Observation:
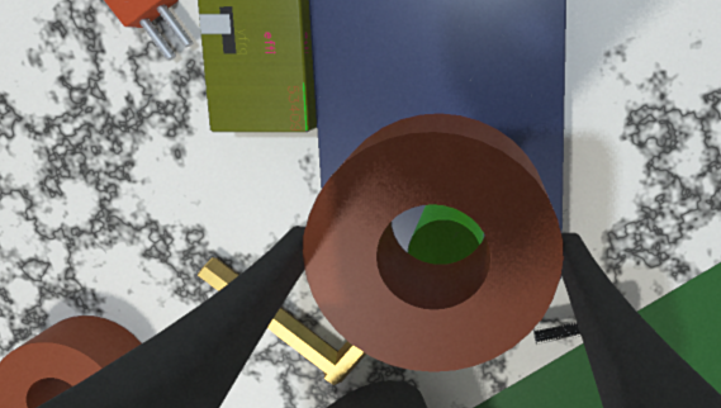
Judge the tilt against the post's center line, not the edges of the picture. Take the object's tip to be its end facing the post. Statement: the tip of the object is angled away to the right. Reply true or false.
false
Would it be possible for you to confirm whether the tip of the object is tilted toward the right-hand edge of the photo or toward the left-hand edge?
It is tilted toward the left-hand edge.
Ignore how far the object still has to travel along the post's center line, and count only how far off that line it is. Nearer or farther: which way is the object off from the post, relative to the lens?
Nearer
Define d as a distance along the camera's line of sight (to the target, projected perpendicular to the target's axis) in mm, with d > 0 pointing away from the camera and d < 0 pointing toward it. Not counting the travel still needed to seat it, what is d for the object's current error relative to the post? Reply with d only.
-11.6
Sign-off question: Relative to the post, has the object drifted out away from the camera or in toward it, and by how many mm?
In toward the camera, 11.6 mm
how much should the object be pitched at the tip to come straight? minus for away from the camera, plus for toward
-2°
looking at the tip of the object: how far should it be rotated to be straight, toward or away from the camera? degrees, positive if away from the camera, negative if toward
+2°
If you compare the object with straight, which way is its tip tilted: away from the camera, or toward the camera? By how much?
Toward the camera, 2 degrees
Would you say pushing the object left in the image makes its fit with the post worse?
Yes
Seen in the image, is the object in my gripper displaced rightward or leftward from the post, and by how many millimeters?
Leftward, 3.3 mm
